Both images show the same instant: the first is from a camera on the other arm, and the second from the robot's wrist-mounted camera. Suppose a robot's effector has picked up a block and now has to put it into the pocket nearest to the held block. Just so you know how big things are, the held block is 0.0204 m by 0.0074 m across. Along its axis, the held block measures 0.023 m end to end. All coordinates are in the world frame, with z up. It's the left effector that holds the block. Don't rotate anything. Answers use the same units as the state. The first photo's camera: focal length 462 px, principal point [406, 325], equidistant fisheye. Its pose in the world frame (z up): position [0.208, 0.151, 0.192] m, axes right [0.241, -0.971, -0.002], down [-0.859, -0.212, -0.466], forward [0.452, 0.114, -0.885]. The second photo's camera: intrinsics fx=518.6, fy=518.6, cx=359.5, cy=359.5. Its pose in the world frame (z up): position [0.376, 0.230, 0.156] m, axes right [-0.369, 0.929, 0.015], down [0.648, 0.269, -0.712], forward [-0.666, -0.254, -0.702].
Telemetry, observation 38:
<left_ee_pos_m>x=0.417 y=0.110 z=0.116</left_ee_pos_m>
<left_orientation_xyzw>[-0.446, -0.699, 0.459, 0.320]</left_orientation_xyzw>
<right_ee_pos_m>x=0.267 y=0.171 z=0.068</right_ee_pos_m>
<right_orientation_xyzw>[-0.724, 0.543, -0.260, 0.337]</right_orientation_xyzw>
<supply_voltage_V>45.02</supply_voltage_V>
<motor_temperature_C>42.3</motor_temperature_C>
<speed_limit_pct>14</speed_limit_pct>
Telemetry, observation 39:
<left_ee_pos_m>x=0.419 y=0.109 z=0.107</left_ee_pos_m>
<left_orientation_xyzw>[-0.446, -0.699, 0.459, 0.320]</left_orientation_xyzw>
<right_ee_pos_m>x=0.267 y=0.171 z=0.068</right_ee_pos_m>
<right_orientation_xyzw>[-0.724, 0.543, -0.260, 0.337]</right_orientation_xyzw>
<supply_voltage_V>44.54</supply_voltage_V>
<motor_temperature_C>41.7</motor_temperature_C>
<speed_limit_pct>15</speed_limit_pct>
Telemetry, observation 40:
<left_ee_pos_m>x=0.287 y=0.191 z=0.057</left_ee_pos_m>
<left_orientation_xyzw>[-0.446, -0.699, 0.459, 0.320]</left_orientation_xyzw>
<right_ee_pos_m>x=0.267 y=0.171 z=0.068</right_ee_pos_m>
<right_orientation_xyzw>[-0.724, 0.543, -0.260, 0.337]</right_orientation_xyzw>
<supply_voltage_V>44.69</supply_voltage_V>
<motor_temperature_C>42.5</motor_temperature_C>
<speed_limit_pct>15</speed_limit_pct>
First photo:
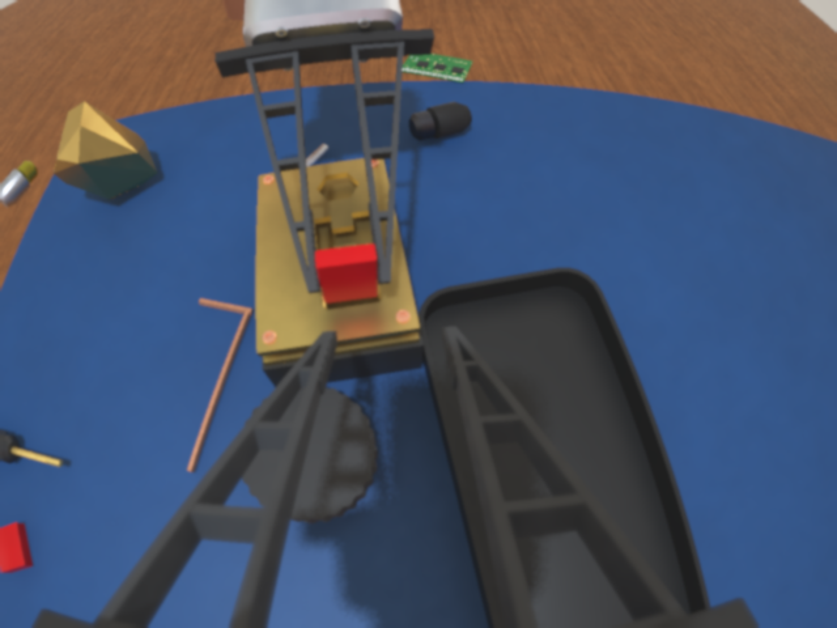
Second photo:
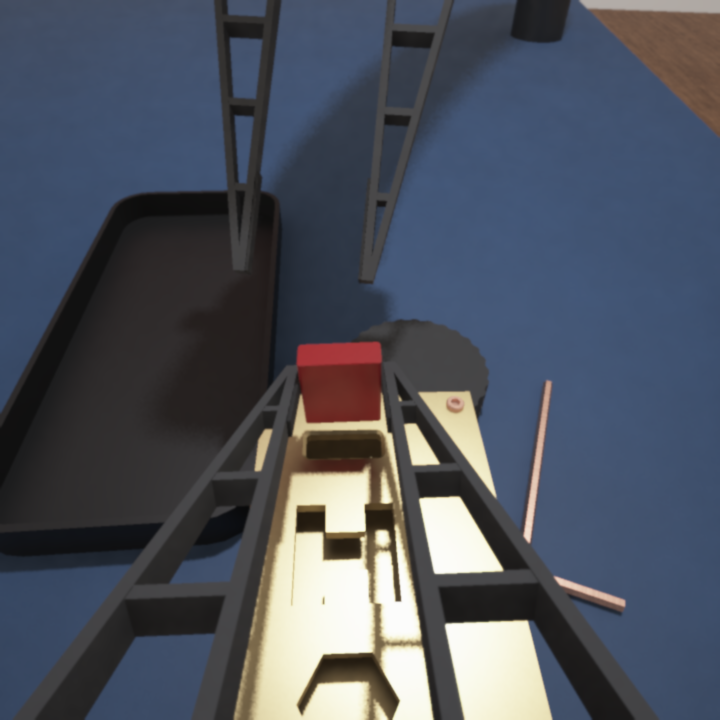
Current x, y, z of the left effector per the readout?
x=0.287 y=0.191 z=0.057
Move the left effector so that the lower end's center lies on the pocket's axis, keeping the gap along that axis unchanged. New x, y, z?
x=0.291 y=0.193 z=0.057
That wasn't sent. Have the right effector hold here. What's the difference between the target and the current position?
x=0.000 y=0.000 z=0.000
